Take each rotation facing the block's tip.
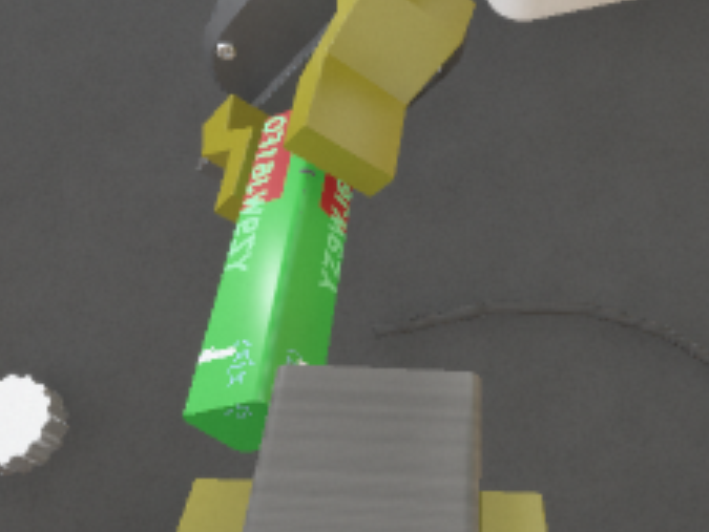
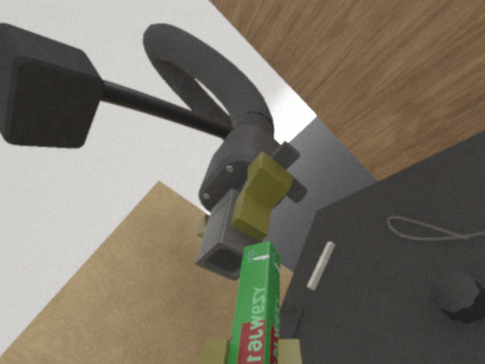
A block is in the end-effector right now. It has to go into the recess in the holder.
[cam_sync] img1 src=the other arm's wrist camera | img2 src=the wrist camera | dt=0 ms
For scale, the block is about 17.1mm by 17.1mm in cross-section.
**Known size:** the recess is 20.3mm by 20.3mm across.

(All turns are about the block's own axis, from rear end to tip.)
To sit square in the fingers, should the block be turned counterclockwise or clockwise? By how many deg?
22.4° counterclockwise
